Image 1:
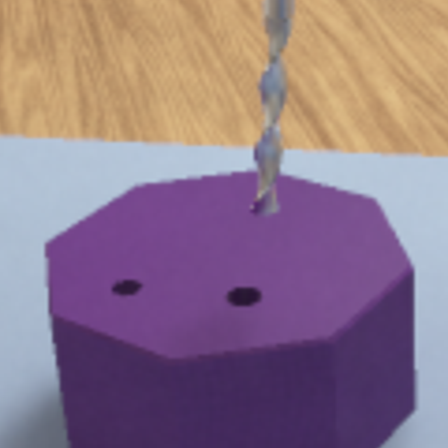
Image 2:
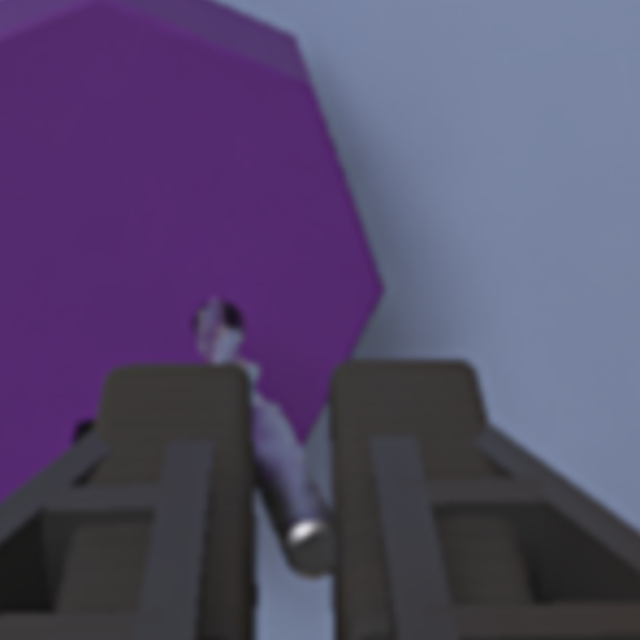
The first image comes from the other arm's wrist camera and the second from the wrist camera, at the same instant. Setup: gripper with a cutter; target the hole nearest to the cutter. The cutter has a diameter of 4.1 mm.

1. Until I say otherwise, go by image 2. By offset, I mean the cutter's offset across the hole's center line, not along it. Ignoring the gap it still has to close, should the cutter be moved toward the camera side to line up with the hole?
No
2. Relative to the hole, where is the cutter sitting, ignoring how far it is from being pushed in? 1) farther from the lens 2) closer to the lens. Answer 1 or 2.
2
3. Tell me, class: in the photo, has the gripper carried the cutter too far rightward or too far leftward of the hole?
It has carried it too far leftward.
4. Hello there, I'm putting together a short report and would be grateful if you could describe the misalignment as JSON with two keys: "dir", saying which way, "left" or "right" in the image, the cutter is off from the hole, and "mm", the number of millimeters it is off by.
{"dir": "left", "mm": 1}
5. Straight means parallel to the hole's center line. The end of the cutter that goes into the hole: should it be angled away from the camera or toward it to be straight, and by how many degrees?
Toward the camera, 4°
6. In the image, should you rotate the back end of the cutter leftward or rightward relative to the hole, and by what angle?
Leftward, 6°
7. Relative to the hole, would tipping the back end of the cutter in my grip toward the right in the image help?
No
